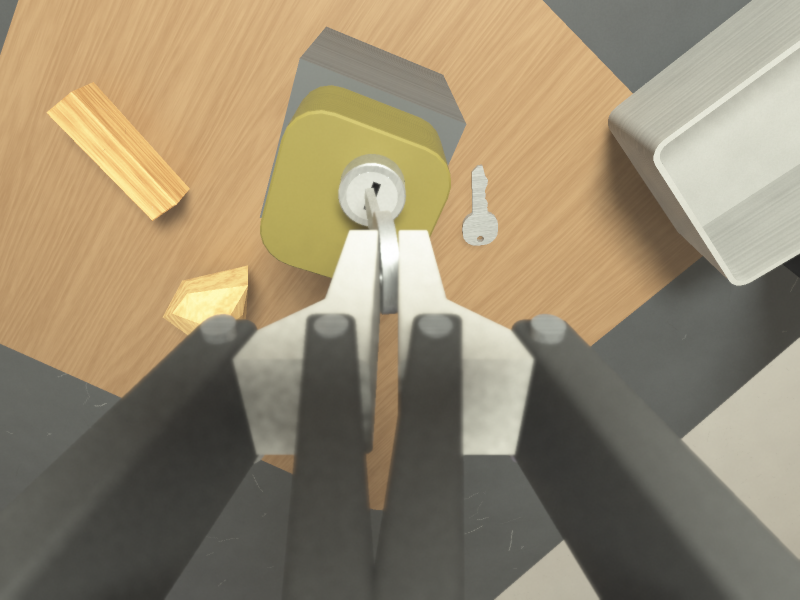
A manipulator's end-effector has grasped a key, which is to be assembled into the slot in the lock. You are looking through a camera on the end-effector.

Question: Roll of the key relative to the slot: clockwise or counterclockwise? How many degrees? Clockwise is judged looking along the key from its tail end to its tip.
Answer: Counterclockwise, 21°

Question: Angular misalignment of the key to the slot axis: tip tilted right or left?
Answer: Left

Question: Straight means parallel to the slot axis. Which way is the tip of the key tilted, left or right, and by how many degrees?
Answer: Left, 7 degrees

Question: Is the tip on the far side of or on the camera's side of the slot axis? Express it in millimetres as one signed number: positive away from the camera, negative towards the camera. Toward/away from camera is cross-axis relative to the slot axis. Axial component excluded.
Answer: -2.9

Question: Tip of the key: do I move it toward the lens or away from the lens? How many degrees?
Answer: Toward the lens, 3°

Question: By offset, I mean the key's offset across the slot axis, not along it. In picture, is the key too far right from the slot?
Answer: No

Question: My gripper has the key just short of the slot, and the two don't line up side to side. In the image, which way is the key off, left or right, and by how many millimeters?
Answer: Left, 0.9 mm

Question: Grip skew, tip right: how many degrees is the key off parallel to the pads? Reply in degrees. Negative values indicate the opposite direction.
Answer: -8
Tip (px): [368, 199]
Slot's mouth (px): [372, 196]
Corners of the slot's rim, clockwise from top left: [373, 181], [381, 184], [370, 211], [363, 209]
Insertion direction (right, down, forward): [-0.02, -0.56, 0.83]
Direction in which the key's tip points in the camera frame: [-0.14, -0.51, 0.85]
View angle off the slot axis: 23°
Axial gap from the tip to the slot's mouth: 9.2 mm
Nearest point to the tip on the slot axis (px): [371, 210]
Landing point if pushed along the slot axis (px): [369, 186]
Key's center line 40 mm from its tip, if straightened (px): [362, 279]
